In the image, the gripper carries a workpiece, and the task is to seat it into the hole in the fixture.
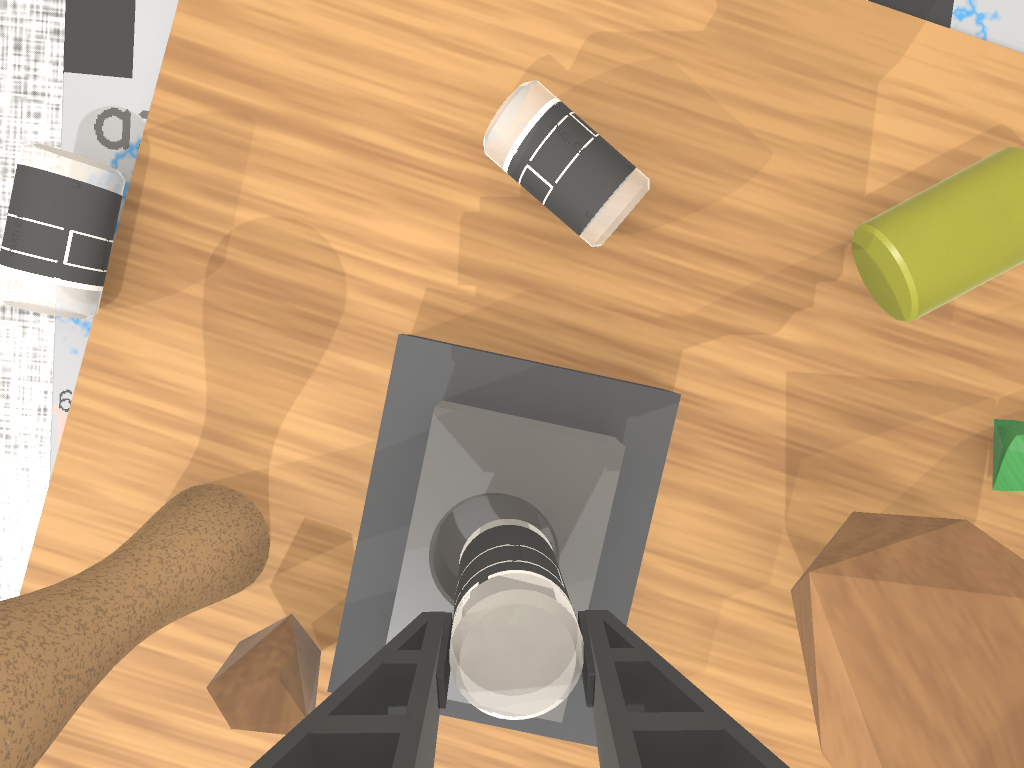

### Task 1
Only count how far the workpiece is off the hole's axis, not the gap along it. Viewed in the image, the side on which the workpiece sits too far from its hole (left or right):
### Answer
Right
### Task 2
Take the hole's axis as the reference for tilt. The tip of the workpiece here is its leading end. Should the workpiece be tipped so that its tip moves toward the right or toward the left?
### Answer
Its tip should move toward the right.
